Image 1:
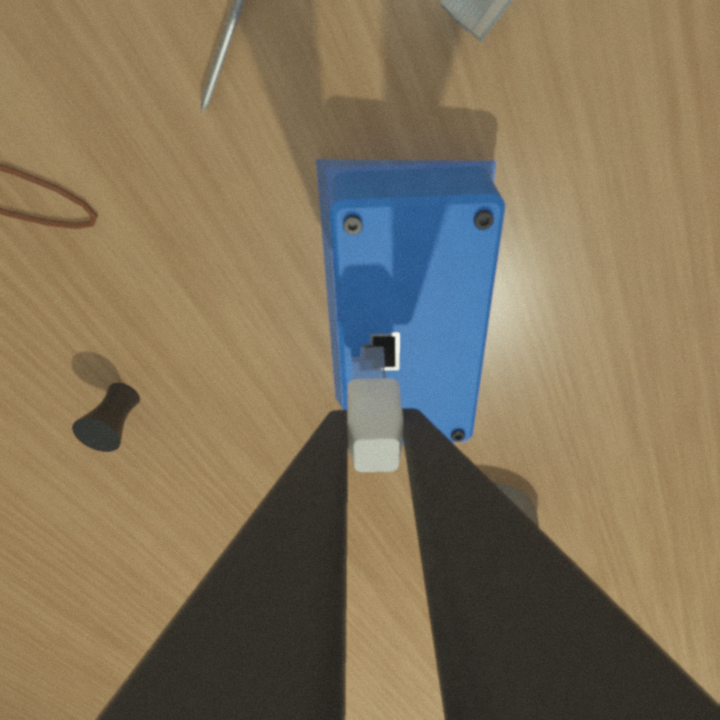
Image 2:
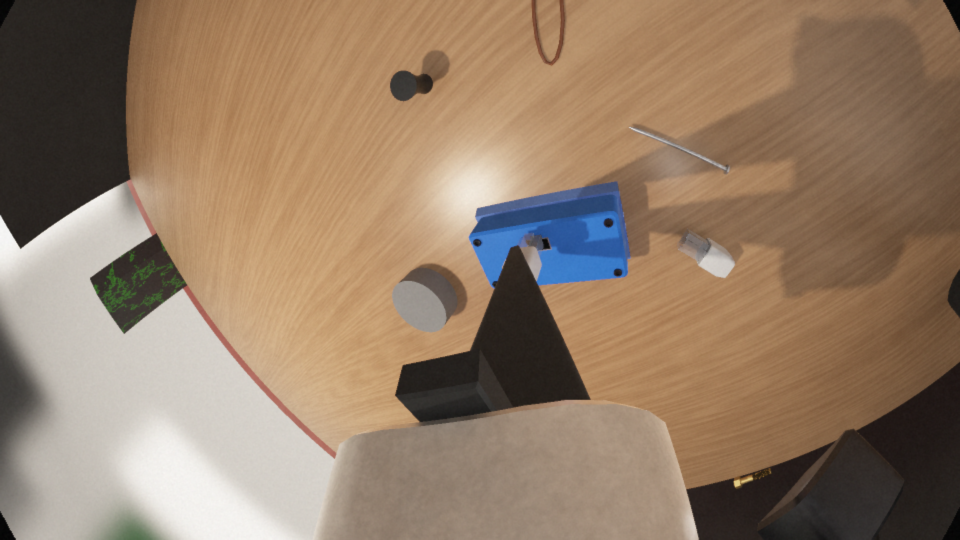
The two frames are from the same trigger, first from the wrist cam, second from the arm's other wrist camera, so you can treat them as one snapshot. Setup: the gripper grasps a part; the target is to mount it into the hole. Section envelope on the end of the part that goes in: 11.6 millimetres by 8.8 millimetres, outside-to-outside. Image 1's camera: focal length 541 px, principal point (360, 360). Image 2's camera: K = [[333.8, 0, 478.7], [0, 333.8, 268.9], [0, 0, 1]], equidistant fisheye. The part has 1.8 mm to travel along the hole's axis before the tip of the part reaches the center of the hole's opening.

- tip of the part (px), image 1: (371, 362)
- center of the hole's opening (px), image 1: (384, 352)
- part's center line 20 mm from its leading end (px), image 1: (374, 411)
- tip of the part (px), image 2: (532, 241)
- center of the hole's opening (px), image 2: (538, 244)
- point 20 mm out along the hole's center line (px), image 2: (530, 267)
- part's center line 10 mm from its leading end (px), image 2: (528, 252)
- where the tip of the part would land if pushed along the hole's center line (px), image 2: (532, 239)
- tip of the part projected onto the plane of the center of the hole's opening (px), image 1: (371, 358)
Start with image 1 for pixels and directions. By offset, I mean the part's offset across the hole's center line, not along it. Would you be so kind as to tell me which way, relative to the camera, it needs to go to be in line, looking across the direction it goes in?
Toward the camera
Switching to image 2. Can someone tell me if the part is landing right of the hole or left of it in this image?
It's landing left of it.
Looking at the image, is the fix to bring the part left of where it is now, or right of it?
The fix is to bring it right.
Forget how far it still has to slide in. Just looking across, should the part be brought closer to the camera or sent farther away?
farther away
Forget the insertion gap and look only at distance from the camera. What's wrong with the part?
Too close to the camera.
